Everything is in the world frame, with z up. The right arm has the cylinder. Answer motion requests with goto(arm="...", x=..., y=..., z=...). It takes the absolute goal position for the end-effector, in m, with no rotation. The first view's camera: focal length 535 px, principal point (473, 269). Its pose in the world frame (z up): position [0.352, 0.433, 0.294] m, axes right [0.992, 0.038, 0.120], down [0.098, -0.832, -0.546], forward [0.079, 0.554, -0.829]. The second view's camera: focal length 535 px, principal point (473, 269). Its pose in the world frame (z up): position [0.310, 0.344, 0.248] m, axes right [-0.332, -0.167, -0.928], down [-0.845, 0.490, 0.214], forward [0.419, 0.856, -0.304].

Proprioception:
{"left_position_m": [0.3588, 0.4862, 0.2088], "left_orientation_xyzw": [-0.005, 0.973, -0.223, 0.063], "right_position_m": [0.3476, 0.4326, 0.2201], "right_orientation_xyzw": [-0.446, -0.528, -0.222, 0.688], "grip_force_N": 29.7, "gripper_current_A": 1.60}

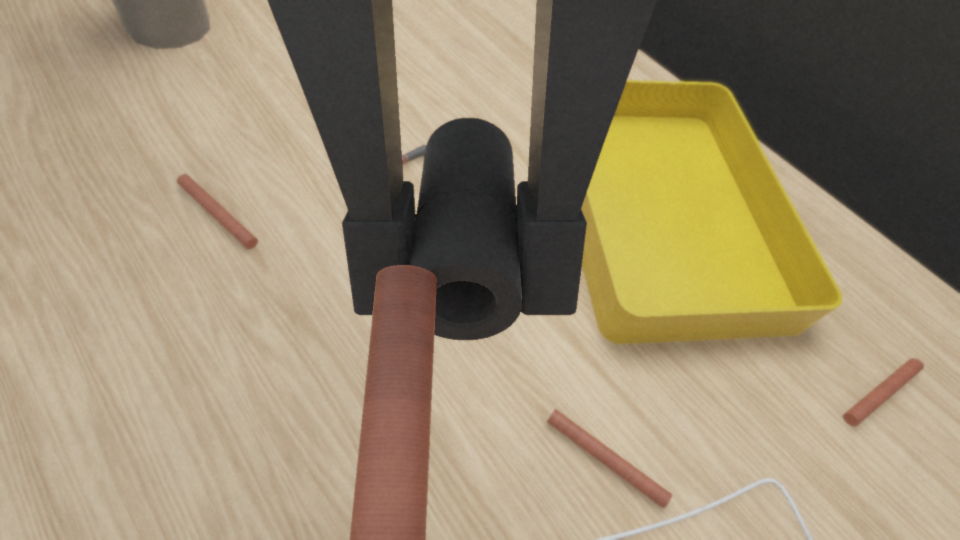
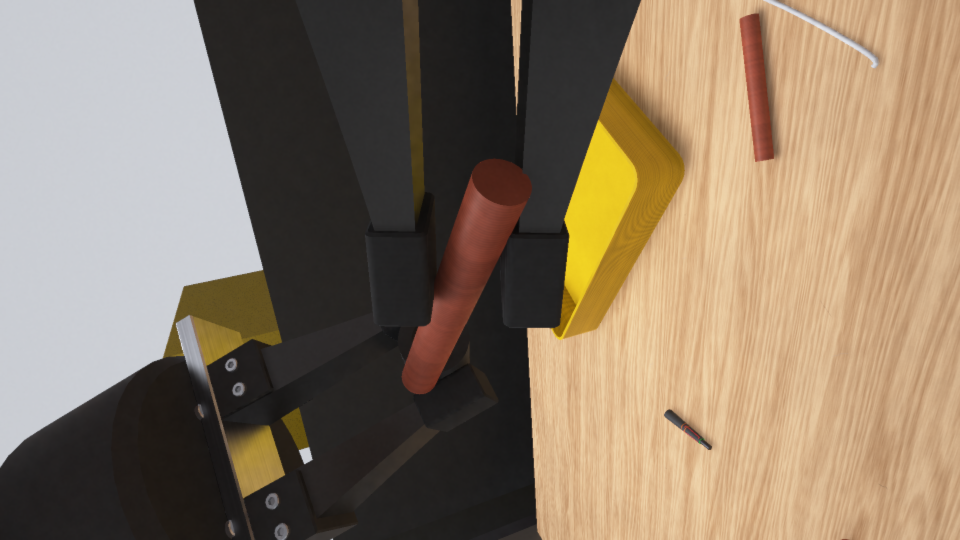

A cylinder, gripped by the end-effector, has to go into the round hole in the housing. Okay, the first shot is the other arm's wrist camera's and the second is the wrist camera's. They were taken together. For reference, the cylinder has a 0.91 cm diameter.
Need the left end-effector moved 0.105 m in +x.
goto(arm="left", x=0.4638, y=0.4862, z=0.2088)
